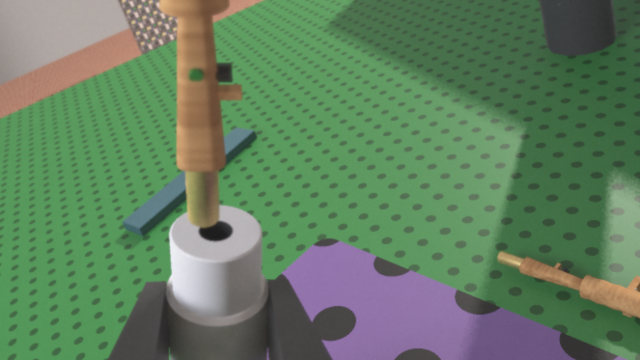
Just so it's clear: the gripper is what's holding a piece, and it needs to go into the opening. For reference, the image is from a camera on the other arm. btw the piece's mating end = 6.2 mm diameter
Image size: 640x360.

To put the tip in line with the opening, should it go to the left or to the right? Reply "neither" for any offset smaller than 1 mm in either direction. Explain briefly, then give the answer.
Tip at x=203, y=217, opening at x=215, y=230
Gap along the axis ≈ 6.1 mm
Pushed straight in, it lands at x=204, y=242
Its miss has a component of 11.3 px to the left
Scale that way ≈ 4.98 px/mm
Offset = 11.3 / 4.98 = 2.3 mm
Answer: Right

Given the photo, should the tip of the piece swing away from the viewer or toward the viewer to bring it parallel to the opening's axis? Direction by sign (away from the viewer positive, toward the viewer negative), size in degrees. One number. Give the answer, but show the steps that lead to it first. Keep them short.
If it were straight, the piece would be seen about 54° from end-on
It's seen about 51° from end-on
Its back end leans 54 - 51 = 3° toward the viewer, so its tip points away from the viewer
Answer: -3

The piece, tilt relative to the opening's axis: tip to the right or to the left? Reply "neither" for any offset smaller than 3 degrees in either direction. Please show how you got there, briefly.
Tip at x=203, y=217
30 mm back along its center line: x=197, y=79
If it were straight, that would be at x=199, y=75
The difference has a component of 1.3 px to the left
At about 5.78 px/mm, that's 1.3 / 5.78 = 0.2 mm
Its back end leans asin(0.2 / 30) = 0° that way
Answer: neither

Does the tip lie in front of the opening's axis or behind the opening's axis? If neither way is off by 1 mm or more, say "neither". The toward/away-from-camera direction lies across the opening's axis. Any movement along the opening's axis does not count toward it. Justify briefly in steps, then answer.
Tip at x=203, y=217, opening at x=215, y=230
Gap along the axis ≈ 6.1 mm
Pushed straight in, it lands at x=204, y=242
Its miss has a component of 11.9 px toward the viewer
Scale that way ≈ 3.09 px/mm
Offset = 11.9 / 3.09 = 3.9 mm
Answer: In front

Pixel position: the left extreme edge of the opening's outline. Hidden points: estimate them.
x=198, y=231

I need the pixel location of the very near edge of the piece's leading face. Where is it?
x=204, y=227

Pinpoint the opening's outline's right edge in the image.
x=233, y=230

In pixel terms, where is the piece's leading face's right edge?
x=219, y=216

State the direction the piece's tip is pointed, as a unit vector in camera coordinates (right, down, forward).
[0.03, 0.87, 0.48]

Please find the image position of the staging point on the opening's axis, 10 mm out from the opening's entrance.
x=214, y=189

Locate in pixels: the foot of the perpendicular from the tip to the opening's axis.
x=215, y=205
